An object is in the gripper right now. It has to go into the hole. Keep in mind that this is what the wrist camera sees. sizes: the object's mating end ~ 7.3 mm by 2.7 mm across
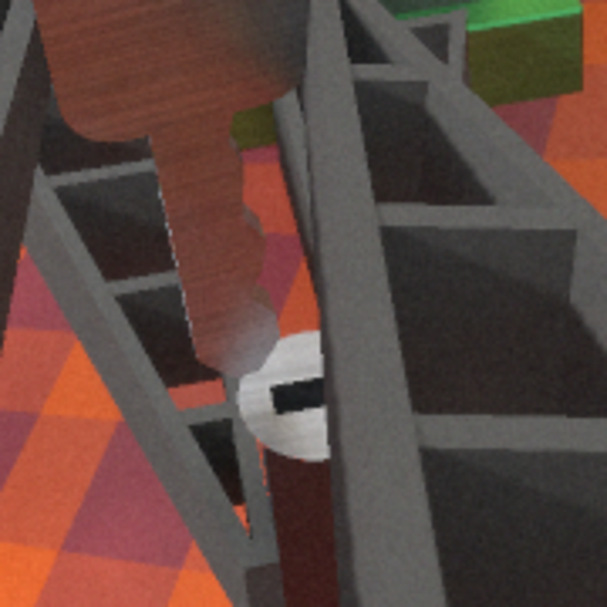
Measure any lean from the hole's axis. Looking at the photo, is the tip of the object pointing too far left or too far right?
It's pointing too far right.
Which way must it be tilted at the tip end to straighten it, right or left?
left
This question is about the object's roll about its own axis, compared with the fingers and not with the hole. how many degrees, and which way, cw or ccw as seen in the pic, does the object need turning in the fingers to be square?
13° cw
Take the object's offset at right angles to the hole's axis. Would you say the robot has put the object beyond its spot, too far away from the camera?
Yes
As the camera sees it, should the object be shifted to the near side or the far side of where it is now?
the near side
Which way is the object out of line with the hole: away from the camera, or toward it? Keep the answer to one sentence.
It is out of line away from the camera.
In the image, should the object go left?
No
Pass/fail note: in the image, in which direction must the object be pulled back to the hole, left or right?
Right
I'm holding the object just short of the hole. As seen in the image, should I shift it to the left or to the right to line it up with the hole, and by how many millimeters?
To the right, 5.8 mm
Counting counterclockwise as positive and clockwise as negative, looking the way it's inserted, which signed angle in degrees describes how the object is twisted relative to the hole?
5°
